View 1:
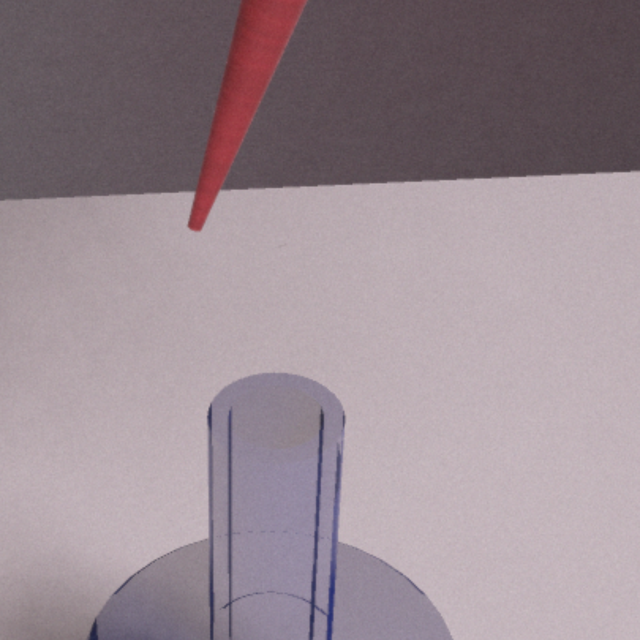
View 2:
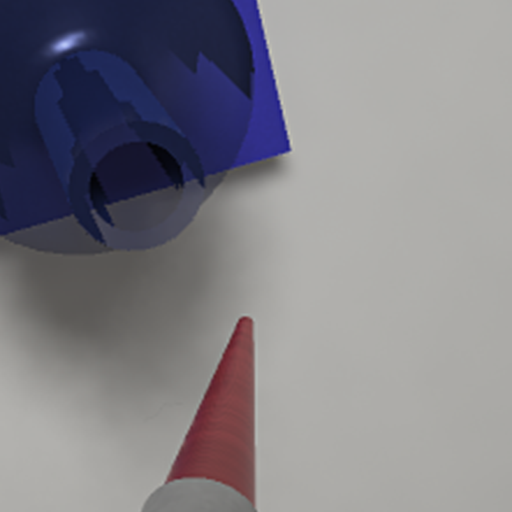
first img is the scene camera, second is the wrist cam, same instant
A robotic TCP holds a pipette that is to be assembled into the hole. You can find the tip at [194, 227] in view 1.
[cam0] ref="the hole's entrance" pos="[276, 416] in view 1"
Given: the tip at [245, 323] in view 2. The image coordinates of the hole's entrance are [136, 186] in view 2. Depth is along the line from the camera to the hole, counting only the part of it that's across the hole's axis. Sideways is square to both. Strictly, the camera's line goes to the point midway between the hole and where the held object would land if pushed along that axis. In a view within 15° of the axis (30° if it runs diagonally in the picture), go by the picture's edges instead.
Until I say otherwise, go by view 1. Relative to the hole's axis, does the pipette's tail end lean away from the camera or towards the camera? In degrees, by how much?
7 deg away
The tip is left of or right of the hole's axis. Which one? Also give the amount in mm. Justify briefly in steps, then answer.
Tip at [194, 227], hole at [276, 416]
Gap along the axis ≈ 22.7 mm
Pushed straight in, it lands at [197, 385]
Its miss has a component of 79.0 px left
Scale that way ≈ 8.46 px/mm
Offset = 79.0 / 8.46 = 9.3 mm
Answer: 9.3 mm left
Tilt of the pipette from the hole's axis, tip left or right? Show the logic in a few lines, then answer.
Tip at [194, 227]
20 mm back along its center line: [251, 63]
If it were straight, that would be at [191, 65]
The difference has a component of 59.3 px right
At about 9.71 px/mm, that's 59.3 / 9.71 = 6.1 mm
Its tail end leans asin(6.1 / 20) = 18° that way, so its tip points left
Answer: Left
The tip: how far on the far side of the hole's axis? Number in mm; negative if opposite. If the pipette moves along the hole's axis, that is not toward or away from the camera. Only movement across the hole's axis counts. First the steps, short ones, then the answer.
View 1: tip at [194, 227], hole at [276, 416]
View 2: tip at [245, 323], hole at [136, 186]
Let g be the gap along the axis, d the offset away from view 1's camera, and s the offset to the right in view 1
s ≈ -9.3 mm
In view 1 it looks 20.6 mm out along the axis: 0.75 g + 0.66 d + 0.02 s = 20.6
In view 2 it looks 2.8 mm across the axis (right is positive): -0.69 d - 0.72 s = 2.8
Solving: g = 22.7 mm, d = 5.6 mm
Answer: +5.6
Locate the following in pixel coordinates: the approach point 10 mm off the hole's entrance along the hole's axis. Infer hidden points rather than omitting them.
[277, 350]
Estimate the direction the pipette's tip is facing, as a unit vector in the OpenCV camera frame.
[-0.31, 0.76, 0.57]
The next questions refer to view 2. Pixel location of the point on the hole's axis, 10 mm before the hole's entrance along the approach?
[152, 214]
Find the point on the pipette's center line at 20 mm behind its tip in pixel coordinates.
[226, 416]
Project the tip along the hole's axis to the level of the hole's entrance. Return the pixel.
[198, 247]
